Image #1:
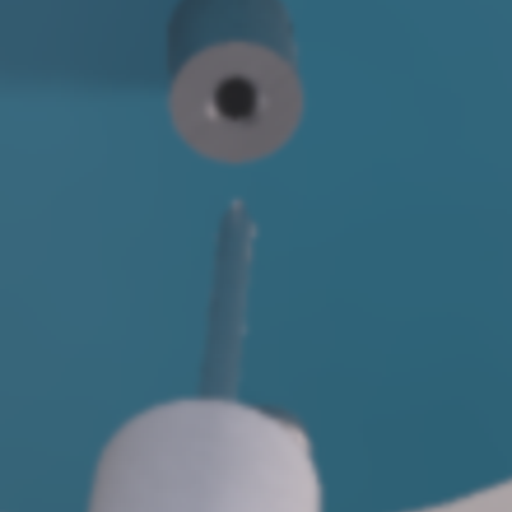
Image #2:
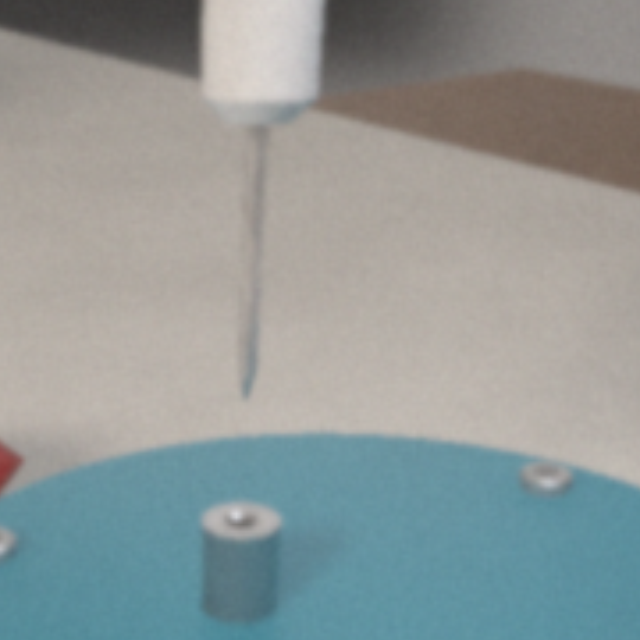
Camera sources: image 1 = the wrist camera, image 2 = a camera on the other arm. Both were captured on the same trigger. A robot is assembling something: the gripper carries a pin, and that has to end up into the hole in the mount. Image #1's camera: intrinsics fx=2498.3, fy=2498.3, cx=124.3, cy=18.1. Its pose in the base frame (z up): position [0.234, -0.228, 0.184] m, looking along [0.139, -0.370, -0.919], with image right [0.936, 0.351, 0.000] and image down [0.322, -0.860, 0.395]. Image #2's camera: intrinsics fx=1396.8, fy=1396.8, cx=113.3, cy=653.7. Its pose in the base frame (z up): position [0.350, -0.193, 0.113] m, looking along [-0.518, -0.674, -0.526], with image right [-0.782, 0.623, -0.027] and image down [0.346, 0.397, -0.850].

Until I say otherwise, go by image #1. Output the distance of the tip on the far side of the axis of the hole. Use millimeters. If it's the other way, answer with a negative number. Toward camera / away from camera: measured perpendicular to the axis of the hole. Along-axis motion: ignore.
0.0
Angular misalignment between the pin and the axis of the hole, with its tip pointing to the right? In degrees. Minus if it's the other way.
6
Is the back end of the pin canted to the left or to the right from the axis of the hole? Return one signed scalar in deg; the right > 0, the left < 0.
-6
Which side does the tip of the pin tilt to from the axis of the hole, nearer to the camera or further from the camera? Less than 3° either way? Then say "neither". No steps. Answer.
neither
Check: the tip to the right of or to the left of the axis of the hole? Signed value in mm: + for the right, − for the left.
-0.4
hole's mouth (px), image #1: (236, 102)
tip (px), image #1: (238, 201)
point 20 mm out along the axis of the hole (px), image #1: (252, 266)
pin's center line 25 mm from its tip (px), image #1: (209, 465)
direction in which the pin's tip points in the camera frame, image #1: [0.09, -0.42, 0.90]
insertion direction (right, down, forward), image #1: [0.00, -0.40, 0.92]
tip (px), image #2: (245, 400)
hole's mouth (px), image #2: (241, 520)
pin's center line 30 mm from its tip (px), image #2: (260, 62)
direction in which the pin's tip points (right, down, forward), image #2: [0.00, 0.90, 0.44]
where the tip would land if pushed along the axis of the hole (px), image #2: (243, 518)
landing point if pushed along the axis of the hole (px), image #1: (229, 102)
